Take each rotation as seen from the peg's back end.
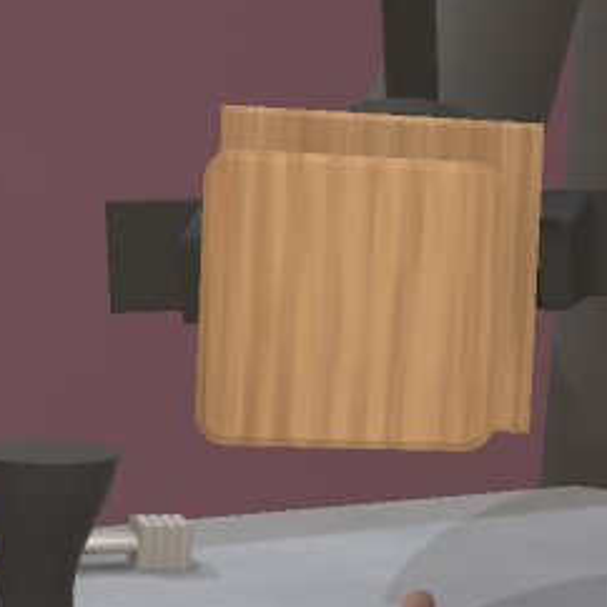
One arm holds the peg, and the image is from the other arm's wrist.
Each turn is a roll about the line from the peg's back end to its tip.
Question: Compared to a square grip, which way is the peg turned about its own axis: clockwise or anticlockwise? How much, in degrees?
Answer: 4° anticlockwise
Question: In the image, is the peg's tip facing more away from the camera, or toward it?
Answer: Toward
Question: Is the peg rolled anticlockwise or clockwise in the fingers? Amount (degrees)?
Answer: 4° anticlockwise
